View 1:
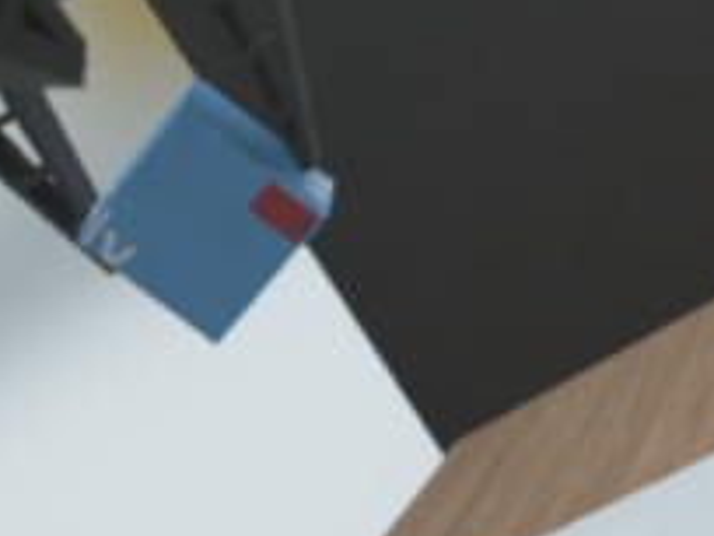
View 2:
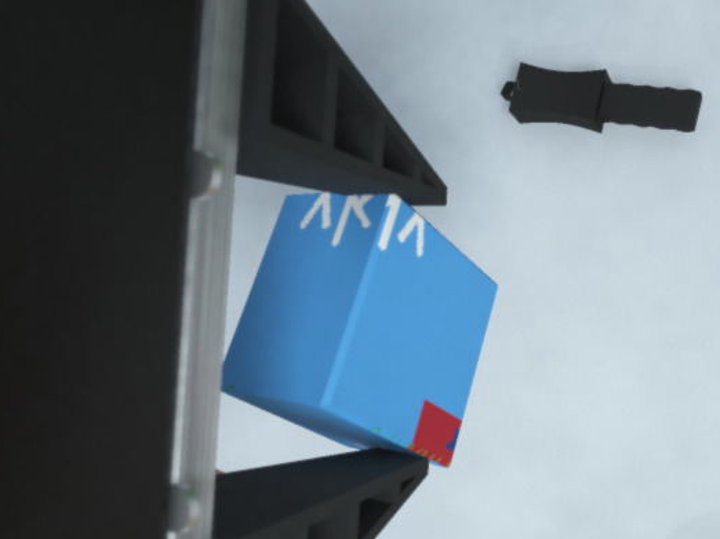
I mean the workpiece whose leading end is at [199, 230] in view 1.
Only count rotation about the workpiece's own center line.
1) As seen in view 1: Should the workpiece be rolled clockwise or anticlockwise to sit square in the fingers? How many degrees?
clockwise, 22.1°
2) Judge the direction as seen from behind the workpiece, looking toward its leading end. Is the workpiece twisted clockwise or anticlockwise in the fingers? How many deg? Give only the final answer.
clockwise, 22.1°
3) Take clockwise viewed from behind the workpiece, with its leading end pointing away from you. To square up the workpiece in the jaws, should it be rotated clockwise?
no
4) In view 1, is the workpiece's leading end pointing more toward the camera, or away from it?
toward
